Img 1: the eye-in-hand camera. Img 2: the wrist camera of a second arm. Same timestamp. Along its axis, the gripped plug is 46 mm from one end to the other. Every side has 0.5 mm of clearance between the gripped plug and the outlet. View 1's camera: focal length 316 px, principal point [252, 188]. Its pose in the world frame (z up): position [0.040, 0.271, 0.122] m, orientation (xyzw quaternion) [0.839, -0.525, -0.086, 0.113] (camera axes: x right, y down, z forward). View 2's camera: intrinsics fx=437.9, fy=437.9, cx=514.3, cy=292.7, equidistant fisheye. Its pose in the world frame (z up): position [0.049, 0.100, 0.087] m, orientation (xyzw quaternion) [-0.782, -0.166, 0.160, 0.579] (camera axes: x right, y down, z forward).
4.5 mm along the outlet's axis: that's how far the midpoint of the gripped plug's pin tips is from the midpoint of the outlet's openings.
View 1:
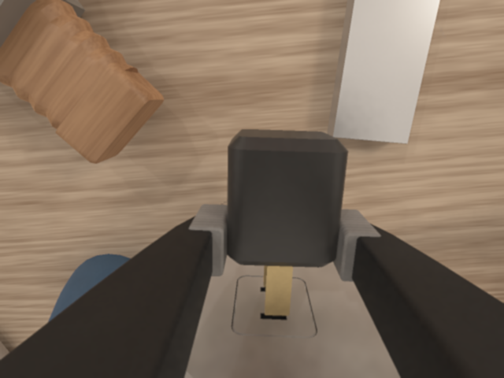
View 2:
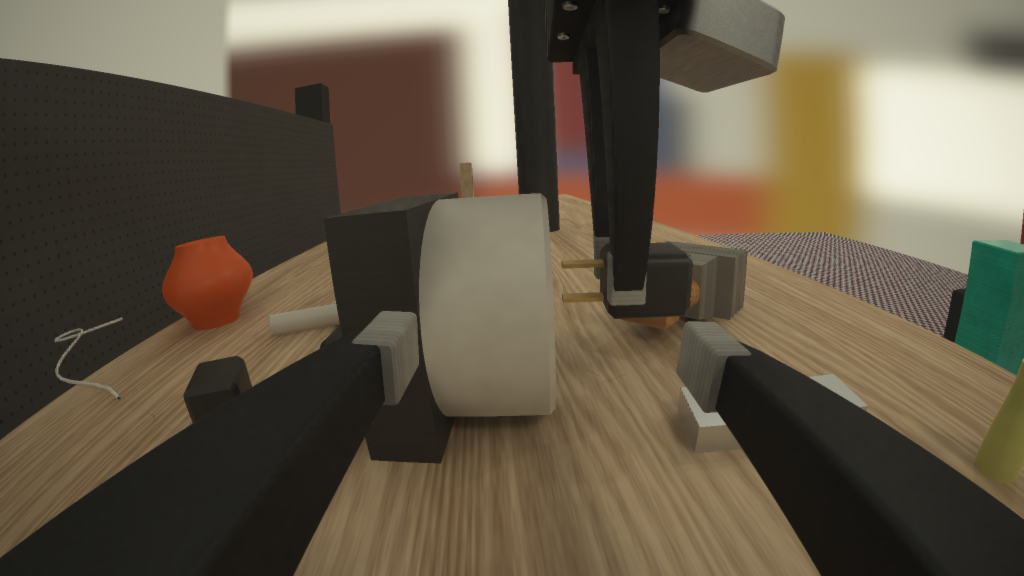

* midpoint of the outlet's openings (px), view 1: [272, 302]
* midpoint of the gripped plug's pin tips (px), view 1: [275, 299]
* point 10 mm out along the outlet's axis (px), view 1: [274, 272]
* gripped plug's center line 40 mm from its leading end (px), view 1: [283, 156]
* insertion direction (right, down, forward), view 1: [-0.03, 0.96, 0.28]
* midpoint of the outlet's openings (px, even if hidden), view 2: [550, 294]
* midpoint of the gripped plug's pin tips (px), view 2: [561, 281]
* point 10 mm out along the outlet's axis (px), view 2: [577, 293]
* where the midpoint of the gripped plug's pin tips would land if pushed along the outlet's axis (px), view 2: [549, 282]
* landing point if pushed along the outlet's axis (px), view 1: [274, 313]
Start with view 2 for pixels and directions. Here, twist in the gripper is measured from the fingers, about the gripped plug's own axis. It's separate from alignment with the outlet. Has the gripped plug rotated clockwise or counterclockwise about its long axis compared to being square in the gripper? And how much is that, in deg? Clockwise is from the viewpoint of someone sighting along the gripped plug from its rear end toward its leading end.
counterclockwise, 1°
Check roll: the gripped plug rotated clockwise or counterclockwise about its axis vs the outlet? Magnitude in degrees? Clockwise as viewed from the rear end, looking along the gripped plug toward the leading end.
counterclockwise, 1°
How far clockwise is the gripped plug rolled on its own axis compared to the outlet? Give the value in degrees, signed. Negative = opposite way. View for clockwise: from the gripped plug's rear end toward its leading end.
-1
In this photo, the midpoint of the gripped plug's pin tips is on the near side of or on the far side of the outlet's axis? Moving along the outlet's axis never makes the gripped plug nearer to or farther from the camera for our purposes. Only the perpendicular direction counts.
near side
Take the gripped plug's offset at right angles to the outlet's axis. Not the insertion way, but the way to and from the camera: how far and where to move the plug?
2 mm farther from the camera
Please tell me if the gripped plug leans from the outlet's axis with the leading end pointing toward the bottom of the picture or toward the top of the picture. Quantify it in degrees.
up, 1°
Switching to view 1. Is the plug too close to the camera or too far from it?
Too close
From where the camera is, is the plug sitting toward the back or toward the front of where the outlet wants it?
front
